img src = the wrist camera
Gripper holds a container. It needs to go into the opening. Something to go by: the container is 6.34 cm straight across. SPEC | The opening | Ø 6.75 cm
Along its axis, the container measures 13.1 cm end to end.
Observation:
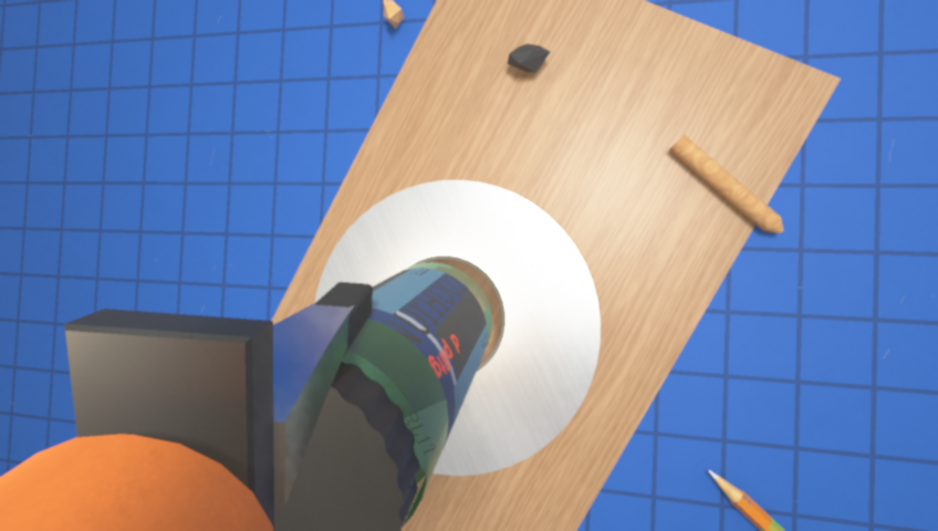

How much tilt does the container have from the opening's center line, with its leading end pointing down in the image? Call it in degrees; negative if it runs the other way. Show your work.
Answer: Leading end at (434, 319)
50 mm back along its center line: (402, 354)
If it were straight, that would be at (404, 330)
The difference has a component of 25.2 px down in the image
At about 2.36 px/mm, that's 25.2 / 2.36 = 10.7 mm
Its rear end leans asin(10.7 / 50) = 12° that way, so its leading end points up in the image
Answer: -12
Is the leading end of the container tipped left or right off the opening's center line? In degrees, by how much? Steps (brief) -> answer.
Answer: Leading end at (434, 319)
50 mm back along its center line: (402, 354)
If it were straight, that would be at (404, 330)
The difference has a component of 2.6 px left
At about 2.24 px/mm, that's 2.6 / 2.24 = 1.2 mm
Its rear end leans asin(1.2 / 50) = 1° that way, so its leading end points right
Answer: 1° right
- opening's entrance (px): (443, 317)
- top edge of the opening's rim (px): (443, 258)
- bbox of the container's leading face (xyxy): [383, 265, 488, 370]
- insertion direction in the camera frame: [0.18, 0.03, 0.98]
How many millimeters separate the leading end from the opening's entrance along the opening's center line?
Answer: Hard to tell from nearly end-on: roughly 9 to 34 mm. A side view would settle it.
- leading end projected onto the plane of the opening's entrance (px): (440, 317)
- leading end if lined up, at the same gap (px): (437, 319)
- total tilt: 12°
